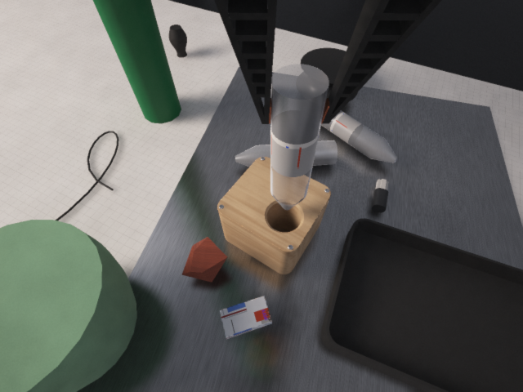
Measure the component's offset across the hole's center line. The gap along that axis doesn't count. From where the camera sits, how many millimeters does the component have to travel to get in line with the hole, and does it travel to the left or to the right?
1.3 mm, to the left
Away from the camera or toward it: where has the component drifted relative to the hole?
Away from it
